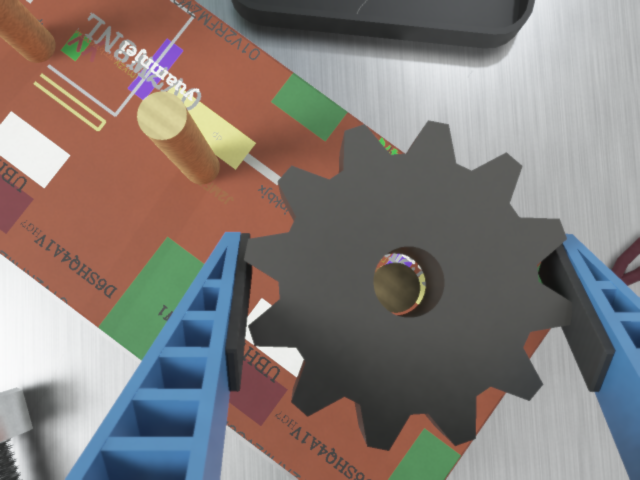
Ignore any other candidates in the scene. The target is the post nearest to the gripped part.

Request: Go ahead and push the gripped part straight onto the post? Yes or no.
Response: Yes. It's lined up and straight, so push it straight on.
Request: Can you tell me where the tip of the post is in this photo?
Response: [395, 287]
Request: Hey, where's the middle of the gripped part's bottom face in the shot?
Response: [394, 284]
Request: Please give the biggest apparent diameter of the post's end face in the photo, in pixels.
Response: 50 px
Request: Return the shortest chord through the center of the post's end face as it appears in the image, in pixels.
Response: 49 px
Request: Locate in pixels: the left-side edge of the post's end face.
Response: [370, 287]
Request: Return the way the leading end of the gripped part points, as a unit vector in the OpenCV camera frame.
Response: [-0.02, 0.09, 1.00]
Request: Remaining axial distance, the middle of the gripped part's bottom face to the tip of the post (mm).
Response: Hard to tell when looking along the axis: about 0 to 6 mm. A look from the side would help.
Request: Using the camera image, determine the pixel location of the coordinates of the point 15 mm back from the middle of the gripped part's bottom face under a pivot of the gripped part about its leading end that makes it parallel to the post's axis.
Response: [406, 282]
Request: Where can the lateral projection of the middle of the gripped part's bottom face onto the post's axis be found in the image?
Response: [397, 287]
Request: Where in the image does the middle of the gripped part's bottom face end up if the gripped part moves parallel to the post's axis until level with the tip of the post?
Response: [392, 284]
